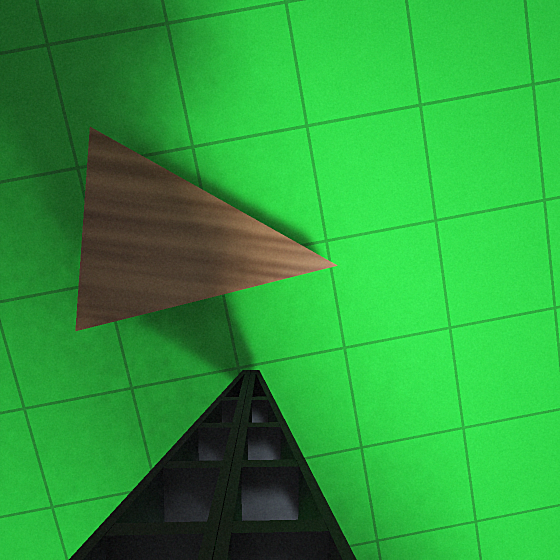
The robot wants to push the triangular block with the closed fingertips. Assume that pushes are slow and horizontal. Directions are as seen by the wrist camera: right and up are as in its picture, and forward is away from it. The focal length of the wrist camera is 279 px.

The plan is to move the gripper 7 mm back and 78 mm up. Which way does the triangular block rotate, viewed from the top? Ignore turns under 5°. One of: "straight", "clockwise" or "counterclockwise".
counterclockwise
